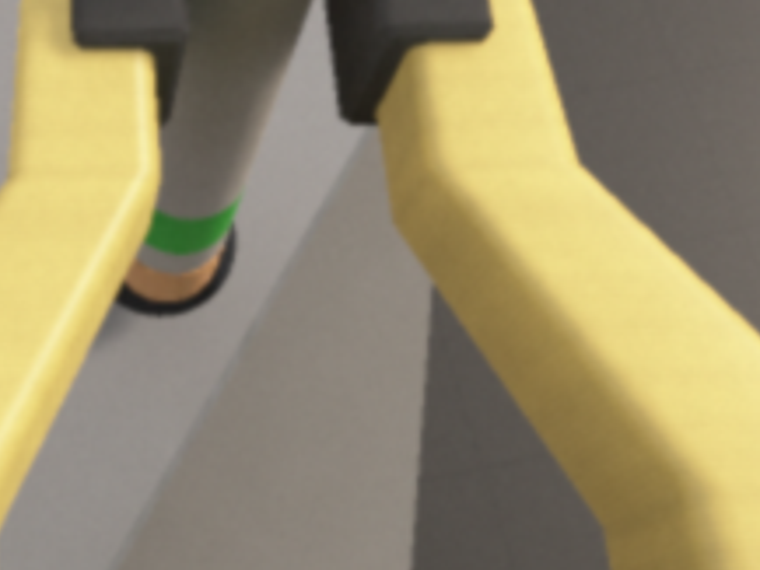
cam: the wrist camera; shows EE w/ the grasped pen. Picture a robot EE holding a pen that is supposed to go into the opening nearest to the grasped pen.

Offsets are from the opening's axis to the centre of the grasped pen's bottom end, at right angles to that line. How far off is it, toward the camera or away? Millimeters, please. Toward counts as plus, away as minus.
+2.7 mm
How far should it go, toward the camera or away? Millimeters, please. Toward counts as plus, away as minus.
-2.7 mm
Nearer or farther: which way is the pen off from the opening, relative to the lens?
Nearer
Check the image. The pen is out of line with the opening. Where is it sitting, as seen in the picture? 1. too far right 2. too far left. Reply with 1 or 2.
1
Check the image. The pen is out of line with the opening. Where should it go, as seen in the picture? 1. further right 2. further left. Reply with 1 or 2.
2
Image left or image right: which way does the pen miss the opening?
Image right
